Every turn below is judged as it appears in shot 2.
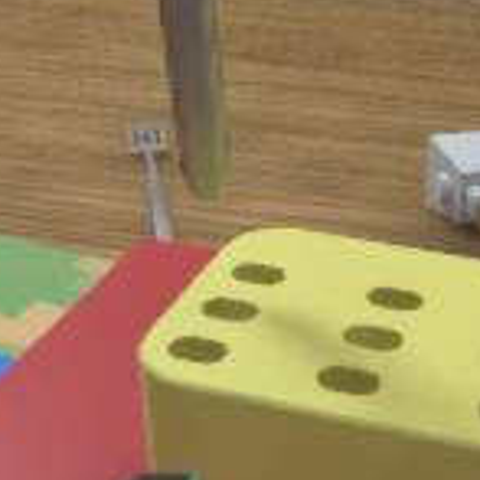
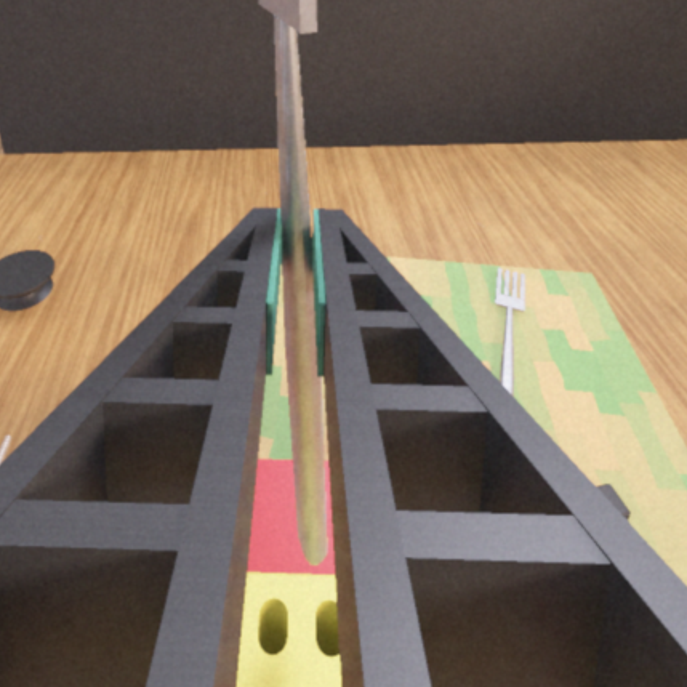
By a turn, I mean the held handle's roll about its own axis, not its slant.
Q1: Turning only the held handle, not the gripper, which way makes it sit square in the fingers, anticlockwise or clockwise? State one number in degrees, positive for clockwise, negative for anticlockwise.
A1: 19
